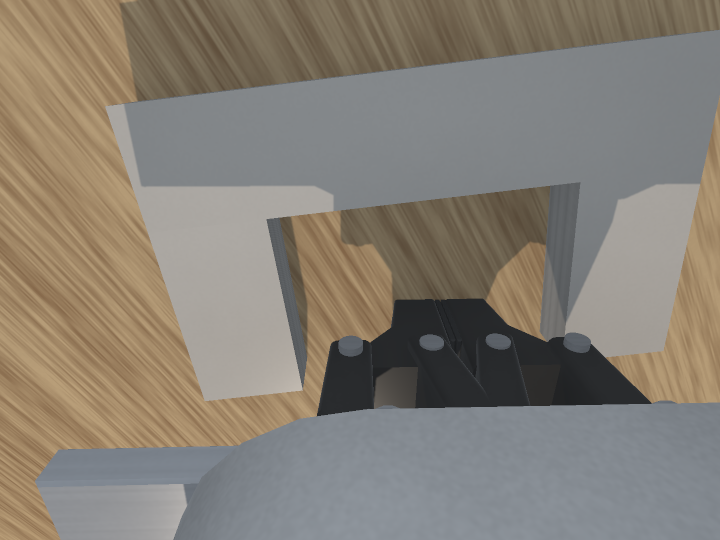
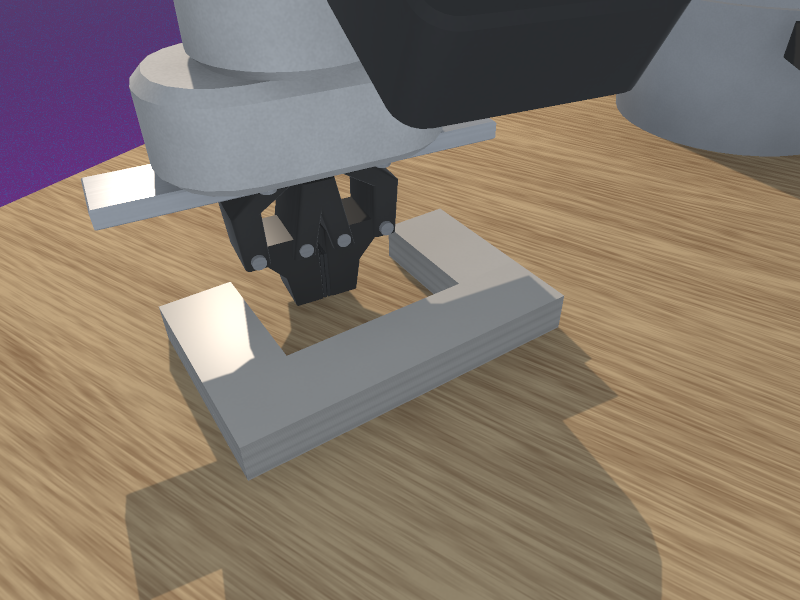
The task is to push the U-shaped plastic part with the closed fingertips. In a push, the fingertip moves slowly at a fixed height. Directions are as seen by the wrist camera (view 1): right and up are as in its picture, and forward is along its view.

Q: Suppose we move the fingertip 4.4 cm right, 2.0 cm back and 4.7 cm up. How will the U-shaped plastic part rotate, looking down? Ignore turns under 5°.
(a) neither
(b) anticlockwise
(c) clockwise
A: b
